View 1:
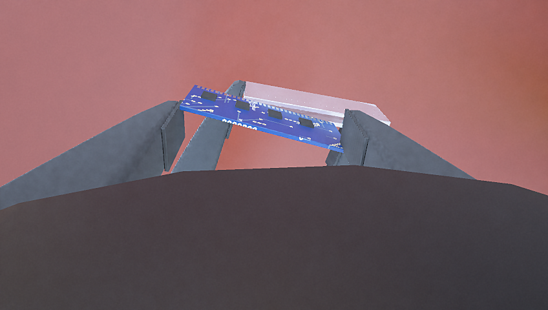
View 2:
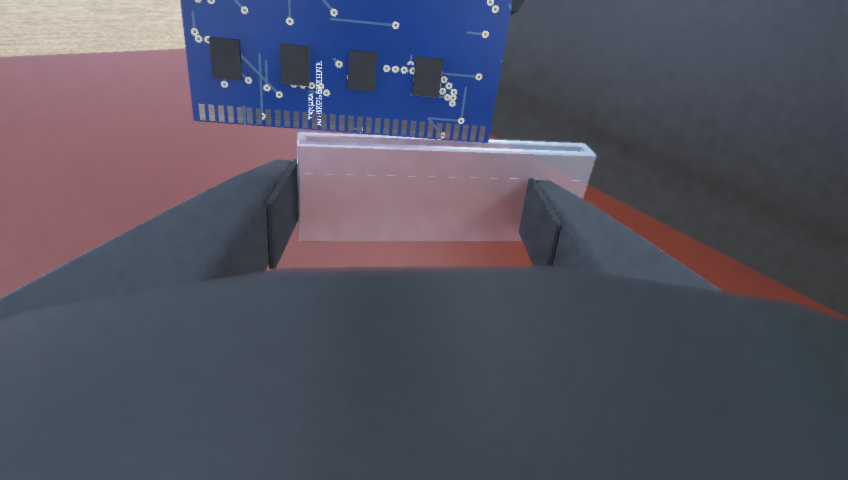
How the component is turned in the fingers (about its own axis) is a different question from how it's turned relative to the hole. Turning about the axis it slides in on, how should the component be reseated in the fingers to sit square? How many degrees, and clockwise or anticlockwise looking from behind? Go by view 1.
13 degrees anticlockwise
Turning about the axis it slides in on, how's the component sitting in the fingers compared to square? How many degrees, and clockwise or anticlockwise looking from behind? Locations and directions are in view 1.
13 degrees clockwise
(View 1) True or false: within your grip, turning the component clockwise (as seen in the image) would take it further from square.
True
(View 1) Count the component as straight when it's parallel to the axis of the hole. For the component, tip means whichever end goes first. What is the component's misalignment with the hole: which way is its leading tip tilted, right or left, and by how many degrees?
Left, 2 degrees
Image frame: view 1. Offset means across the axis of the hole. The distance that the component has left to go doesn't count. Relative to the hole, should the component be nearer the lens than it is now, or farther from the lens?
Farther
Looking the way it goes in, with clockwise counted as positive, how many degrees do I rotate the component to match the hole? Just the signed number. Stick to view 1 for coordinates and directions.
-6
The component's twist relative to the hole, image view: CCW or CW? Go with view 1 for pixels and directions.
CW
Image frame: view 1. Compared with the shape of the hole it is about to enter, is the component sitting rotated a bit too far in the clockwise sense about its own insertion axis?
Yes
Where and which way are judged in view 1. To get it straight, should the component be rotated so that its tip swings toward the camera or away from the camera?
Toward the camera
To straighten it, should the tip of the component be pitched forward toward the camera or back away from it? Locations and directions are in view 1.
The tip should be pitched forward toward the camera.
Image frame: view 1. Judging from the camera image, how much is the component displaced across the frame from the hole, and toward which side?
22.1 mm toward the left
